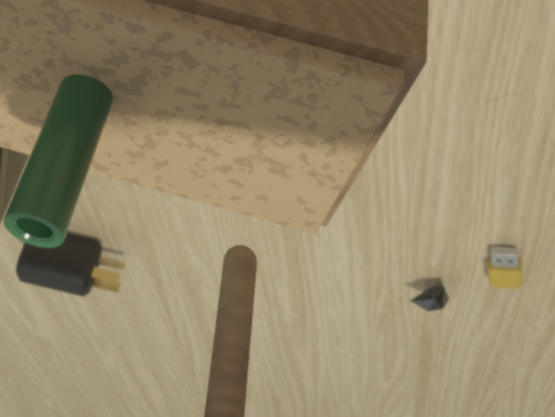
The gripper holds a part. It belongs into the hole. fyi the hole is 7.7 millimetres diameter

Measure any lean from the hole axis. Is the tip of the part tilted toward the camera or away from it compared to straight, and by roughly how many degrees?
Away from the camera, 9.8°
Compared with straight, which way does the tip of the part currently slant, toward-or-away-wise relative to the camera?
Away from the camera
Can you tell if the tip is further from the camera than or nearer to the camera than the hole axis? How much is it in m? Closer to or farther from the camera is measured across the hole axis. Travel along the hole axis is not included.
nearer, 0.0210 m
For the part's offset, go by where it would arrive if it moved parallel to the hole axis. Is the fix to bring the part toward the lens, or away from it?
Away from the lens, 21.0 mm.
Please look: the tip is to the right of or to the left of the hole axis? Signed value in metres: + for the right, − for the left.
0.0385
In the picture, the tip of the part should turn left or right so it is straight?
right
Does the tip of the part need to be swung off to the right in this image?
Yes.
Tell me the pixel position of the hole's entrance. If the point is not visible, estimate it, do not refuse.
[33, 230]
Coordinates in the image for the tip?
[241, 248]
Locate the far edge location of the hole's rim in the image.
[32, 239]
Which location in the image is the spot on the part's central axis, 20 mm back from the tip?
[231, 349]
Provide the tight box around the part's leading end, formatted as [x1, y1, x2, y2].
[234, 243, 249, 253]
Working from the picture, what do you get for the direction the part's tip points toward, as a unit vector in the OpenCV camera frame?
[0.16, -0.64, 0.75]
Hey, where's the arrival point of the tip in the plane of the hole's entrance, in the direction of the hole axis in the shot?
[243, 238]
